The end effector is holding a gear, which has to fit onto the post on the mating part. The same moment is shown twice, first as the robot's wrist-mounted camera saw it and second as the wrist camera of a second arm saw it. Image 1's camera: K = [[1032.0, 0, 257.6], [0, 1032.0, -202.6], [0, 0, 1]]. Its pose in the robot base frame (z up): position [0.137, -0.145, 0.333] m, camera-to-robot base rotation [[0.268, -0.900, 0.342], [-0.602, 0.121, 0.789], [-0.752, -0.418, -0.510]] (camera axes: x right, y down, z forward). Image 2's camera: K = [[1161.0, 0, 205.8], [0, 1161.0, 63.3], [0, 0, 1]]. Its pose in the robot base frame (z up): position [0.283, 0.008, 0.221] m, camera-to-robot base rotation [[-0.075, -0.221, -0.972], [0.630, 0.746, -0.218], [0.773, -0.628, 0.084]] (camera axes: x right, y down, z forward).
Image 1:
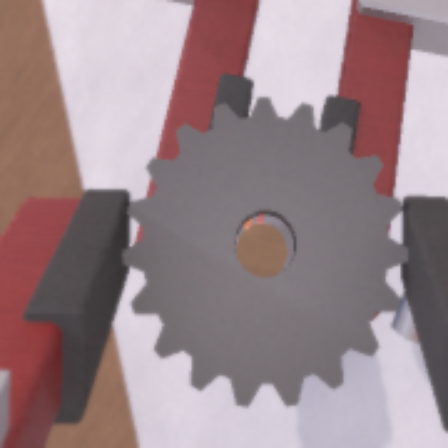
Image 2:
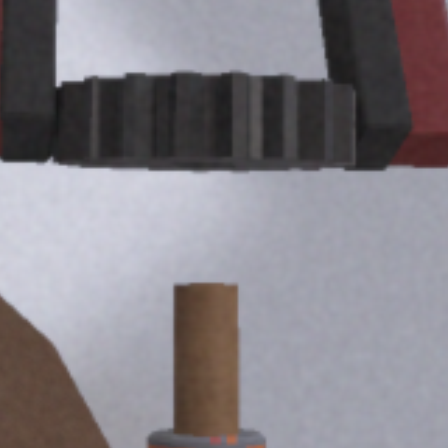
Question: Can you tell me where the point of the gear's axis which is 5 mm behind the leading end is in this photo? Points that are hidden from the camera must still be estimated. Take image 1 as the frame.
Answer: [265, 245]
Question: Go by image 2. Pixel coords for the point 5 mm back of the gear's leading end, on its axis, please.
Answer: [204, 127]
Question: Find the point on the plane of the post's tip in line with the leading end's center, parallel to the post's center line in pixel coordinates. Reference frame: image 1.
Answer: [264, 243]
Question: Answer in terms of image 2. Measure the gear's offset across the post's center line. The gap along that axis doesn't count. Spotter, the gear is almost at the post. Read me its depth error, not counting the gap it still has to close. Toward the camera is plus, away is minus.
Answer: +1.3 mm
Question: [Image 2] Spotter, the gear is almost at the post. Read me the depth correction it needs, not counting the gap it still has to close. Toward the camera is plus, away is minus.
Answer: -1.3 mm
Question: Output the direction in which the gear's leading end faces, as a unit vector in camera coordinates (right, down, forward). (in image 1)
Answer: [0.00, 0.44, 0.90]
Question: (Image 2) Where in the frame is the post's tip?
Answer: [206, 284]
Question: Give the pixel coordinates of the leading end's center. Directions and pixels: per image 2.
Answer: [204, 165]
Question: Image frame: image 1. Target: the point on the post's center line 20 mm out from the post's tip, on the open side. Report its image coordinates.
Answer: [261, 256]
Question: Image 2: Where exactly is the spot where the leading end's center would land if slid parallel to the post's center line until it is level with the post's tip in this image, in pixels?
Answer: [203, 283]
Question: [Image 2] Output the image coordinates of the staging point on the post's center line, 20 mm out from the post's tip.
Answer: [206, 133]
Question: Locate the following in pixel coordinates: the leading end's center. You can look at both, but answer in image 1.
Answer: [264, 246]
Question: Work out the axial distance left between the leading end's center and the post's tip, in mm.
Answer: 15.5 mm
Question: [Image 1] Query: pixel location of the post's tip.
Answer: [261, 251]
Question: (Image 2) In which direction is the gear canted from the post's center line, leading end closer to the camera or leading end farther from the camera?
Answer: farther
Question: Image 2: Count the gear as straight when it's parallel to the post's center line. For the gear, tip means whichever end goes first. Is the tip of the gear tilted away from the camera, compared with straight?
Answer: Yes
